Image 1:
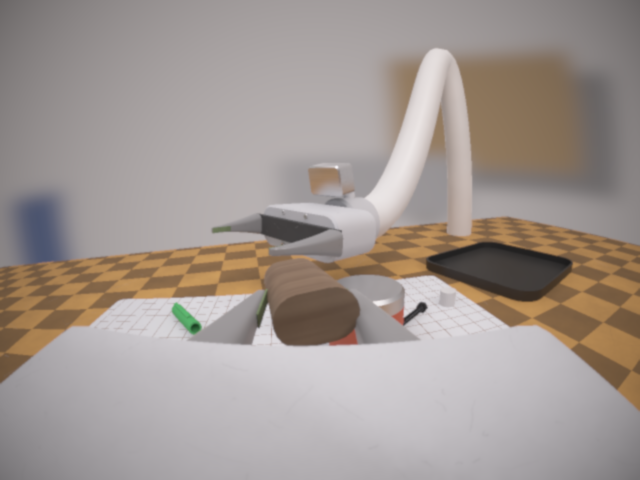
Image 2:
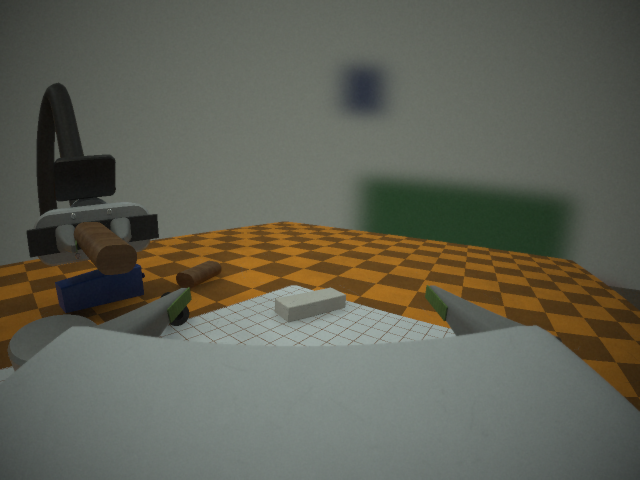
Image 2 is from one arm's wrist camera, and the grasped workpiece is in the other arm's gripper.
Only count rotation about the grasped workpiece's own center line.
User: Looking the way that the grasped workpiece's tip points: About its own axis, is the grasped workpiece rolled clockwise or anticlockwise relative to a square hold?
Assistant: Anticlockwise
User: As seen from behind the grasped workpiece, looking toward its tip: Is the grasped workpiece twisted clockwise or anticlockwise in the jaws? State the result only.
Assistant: Anticlockwise
